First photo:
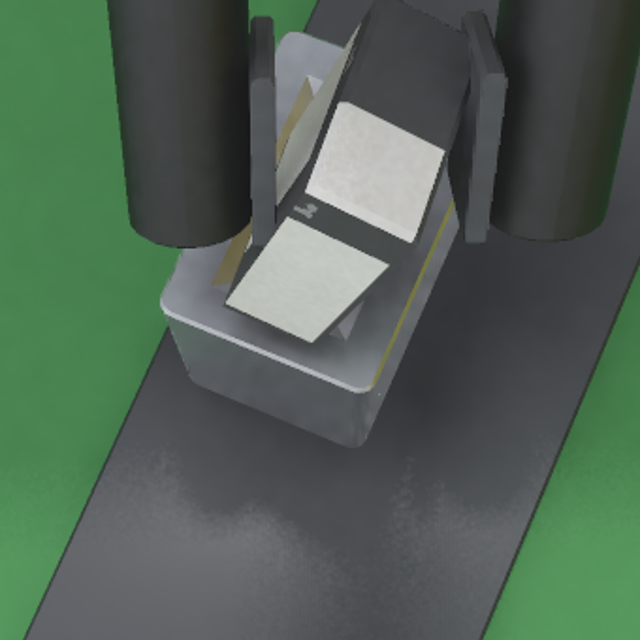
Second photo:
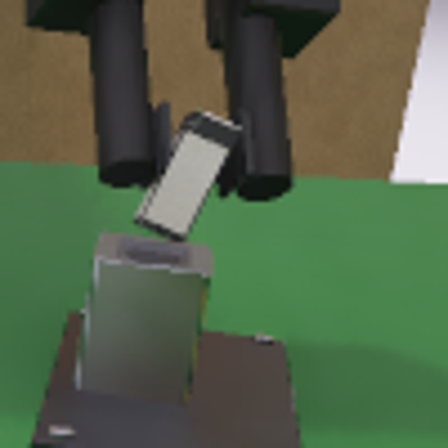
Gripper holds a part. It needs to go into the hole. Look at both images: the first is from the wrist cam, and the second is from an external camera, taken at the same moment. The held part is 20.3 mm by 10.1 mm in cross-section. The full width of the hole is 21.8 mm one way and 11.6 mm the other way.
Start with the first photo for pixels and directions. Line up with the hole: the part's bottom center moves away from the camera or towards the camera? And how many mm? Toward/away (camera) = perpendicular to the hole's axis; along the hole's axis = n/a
6.2 mm away
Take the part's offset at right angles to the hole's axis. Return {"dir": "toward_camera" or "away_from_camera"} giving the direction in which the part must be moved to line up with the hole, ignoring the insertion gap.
{"dir": "away_from_camera"}
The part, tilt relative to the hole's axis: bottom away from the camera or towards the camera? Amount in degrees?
3° towards
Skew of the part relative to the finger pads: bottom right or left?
left
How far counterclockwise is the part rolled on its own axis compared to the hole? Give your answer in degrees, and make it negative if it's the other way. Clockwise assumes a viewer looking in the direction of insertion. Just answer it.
4
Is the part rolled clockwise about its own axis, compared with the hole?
no
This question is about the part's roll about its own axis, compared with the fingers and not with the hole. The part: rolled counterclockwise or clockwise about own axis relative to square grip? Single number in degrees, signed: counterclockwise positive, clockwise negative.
-20
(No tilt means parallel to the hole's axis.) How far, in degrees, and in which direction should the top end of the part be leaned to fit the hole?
19° to the left
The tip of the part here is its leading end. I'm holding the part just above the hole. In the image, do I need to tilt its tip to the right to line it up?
Yes
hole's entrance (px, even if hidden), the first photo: (326, 205)
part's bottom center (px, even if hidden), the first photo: (299, 243)
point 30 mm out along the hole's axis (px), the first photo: (328, 60)
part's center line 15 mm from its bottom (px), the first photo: (351, 176)
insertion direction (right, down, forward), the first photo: [0.07, 0.14, 0.99]
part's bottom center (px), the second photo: (157, 233)
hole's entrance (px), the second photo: (154, 251)
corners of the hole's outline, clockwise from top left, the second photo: (129, 239), (181, 246), (180, 263), (125, 256)
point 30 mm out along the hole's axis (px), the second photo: (178, 115)
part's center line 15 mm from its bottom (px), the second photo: (189, 169)
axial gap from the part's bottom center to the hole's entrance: 5.3 mm
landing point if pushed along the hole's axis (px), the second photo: (153, 256)
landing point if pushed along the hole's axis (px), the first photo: (300, 262)
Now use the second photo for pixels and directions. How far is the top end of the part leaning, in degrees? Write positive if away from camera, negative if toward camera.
+11°
